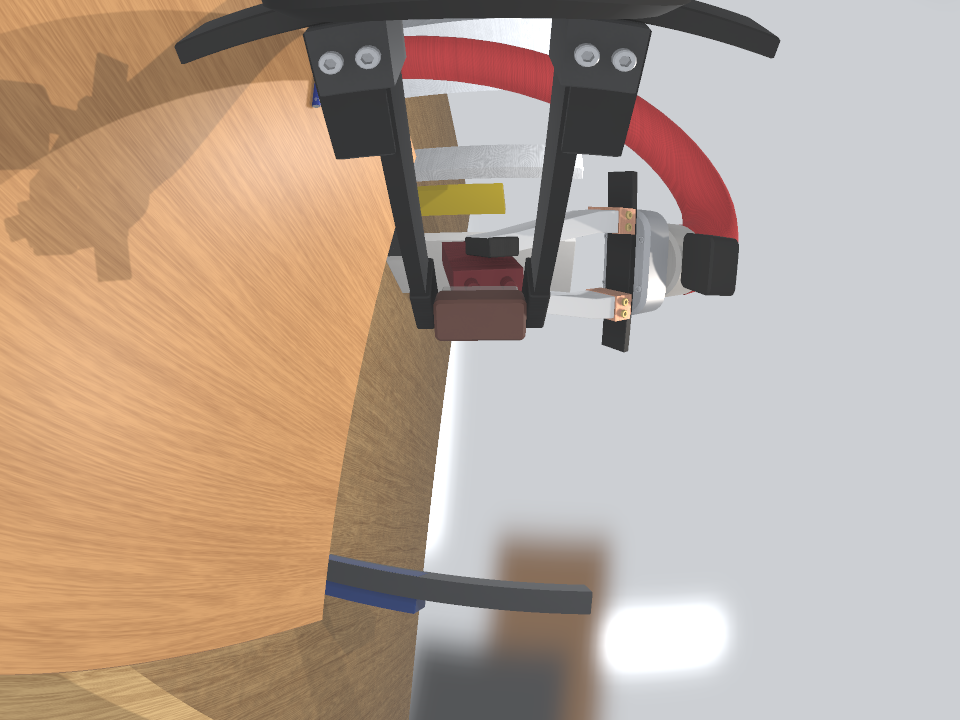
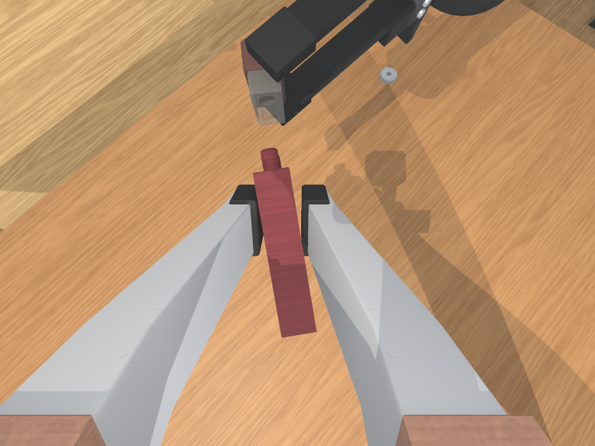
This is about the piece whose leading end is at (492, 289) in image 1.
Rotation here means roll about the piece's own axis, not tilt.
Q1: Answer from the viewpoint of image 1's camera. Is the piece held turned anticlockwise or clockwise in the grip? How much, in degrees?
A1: 0°
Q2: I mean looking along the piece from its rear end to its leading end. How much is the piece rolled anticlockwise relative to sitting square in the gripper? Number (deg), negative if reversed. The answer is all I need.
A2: 0
